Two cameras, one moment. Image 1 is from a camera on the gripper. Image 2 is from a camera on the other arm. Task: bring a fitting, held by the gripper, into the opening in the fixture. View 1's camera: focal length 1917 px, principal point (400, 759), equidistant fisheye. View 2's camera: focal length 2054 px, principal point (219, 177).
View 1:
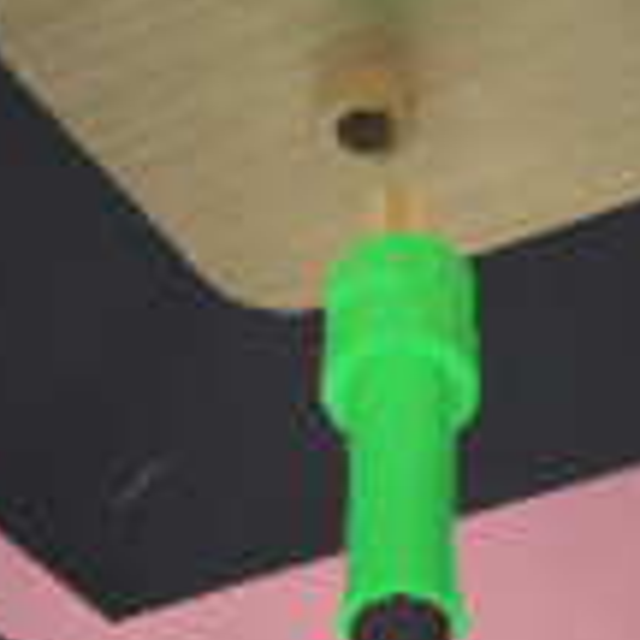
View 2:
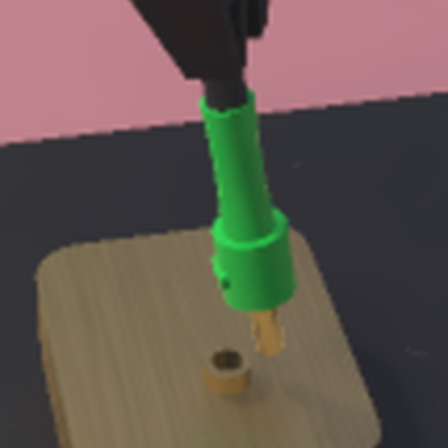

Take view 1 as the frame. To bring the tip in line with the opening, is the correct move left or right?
Left
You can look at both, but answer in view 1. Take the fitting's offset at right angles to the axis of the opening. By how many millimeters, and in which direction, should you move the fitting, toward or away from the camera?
5.7 mm toward the camera
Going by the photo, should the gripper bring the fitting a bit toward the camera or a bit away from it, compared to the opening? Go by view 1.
A bit toward the camera, 5.7 mm.
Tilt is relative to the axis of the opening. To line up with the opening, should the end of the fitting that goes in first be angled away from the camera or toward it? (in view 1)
toward
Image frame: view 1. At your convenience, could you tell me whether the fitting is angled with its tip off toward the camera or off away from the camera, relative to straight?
Away
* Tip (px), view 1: (400, 201)
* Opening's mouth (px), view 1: (366, 131)
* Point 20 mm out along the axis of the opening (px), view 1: (363, 335)
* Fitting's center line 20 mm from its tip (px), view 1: (400, 379)
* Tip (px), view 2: (270, 347)
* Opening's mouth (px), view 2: (227, 360)
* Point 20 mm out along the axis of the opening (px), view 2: (226, 250)
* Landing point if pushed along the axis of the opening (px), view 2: (270, 356)
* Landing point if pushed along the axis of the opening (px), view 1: (400, 185)
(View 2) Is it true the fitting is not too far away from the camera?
No
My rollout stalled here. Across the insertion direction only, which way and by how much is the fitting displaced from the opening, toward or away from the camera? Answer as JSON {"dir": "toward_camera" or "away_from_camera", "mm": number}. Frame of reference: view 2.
{"dir": "away_from_camera", "mm": 0.9}
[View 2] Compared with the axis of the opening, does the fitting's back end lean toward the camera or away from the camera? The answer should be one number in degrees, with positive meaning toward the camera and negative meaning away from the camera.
-2
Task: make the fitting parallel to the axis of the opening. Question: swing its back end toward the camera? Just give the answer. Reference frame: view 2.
Yes
